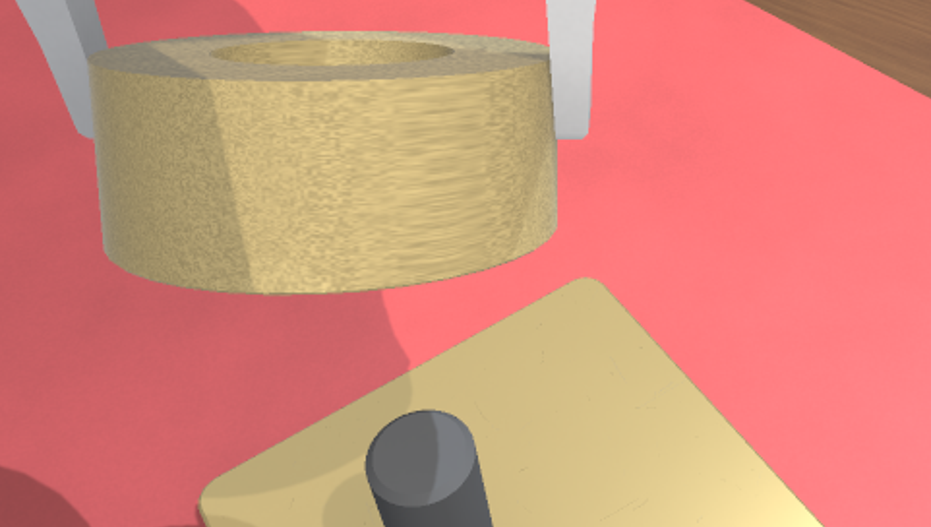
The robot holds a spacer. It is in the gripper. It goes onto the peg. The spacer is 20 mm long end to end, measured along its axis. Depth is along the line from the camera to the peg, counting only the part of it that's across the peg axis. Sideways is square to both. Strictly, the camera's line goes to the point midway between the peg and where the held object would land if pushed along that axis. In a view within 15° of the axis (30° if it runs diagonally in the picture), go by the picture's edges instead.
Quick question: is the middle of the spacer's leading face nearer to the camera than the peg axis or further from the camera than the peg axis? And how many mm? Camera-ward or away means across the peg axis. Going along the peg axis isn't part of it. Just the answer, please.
Further, 4.1 mm
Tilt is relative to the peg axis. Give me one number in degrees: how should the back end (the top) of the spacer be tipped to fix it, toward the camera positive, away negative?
+30°
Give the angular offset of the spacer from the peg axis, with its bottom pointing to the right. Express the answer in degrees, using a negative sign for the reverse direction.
-13
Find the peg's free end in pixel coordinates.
(419, 452)
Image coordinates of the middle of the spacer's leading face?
(342, 226)
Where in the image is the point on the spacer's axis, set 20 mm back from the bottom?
(335, 53)
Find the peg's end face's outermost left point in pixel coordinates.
(373, 468)
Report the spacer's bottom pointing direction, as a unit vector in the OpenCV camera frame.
[-0.02, 0.98, 0.20]
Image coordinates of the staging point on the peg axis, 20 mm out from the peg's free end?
(395, 367)
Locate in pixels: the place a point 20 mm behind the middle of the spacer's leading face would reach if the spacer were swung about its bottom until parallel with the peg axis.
(303, 94)
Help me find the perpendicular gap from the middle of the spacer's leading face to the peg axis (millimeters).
4.3 mm
